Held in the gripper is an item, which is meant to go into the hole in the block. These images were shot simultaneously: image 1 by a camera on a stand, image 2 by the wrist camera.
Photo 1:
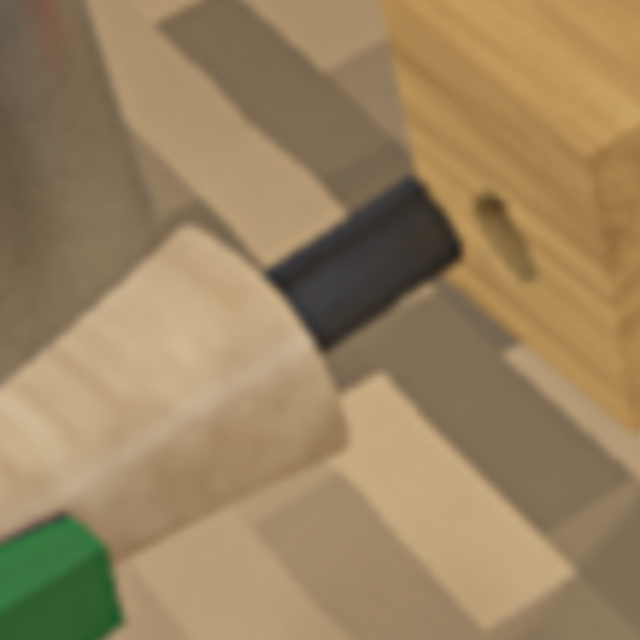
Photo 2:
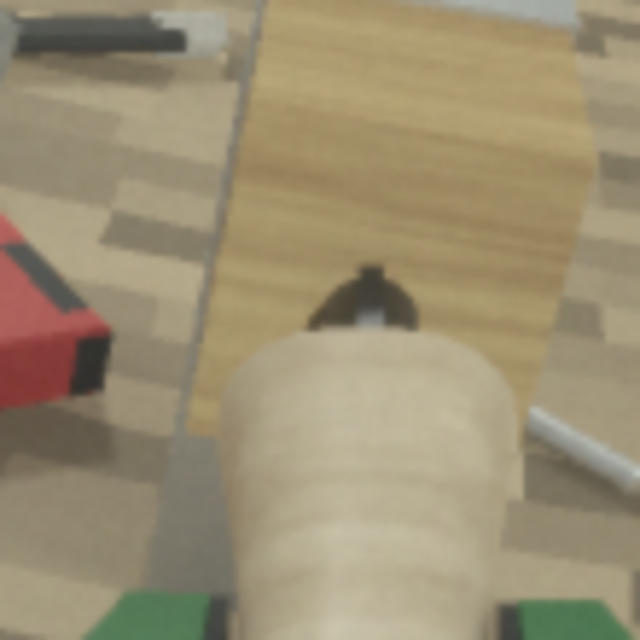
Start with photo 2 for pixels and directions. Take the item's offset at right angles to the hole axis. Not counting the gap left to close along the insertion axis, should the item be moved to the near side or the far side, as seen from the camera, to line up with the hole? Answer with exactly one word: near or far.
far

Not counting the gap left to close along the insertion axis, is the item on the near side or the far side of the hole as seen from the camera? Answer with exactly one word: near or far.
near

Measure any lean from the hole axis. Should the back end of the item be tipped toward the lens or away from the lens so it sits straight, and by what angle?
Toward the lens, 3°

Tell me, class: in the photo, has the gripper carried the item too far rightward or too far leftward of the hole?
It has carried it too far rightward.
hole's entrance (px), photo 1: (502, 242)
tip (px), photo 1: (437, 223)
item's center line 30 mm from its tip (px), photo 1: (61, 474)
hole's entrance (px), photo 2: (355, 341)
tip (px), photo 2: (370, 313)
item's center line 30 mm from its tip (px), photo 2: (363, 609)
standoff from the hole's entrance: 4.7 mm
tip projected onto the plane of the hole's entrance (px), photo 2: (371, 279)
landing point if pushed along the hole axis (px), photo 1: (492, 189)
